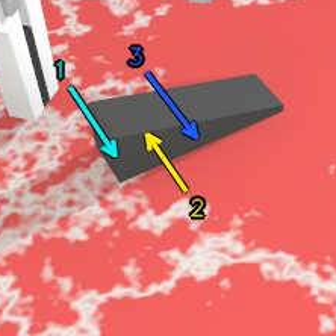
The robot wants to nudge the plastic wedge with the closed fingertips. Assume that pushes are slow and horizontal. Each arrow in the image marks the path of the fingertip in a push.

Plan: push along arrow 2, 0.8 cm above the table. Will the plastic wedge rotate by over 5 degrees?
Yes.
